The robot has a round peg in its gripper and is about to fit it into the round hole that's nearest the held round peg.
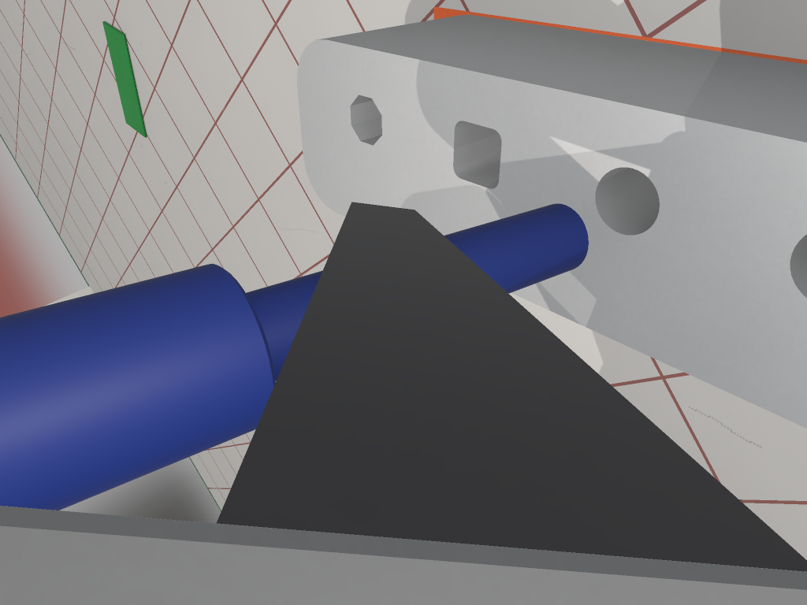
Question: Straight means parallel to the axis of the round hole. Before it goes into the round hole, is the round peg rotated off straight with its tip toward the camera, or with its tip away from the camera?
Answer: It's rotated with its tip toward the camera.
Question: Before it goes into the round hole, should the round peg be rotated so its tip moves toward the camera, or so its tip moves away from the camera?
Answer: It should be rotated so its tip moves away from the camera.
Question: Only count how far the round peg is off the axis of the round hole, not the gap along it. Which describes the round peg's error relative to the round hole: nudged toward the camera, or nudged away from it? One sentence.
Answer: It's nudged away from the camera.
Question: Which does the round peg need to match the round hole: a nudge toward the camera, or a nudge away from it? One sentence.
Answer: It needs a nudge toward the camera.
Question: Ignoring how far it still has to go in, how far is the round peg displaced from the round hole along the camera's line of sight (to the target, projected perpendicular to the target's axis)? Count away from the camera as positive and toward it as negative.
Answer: +6.0 mm
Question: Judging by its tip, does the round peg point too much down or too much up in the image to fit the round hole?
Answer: down
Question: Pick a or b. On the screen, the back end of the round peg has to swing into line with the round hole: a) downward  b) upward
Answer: a
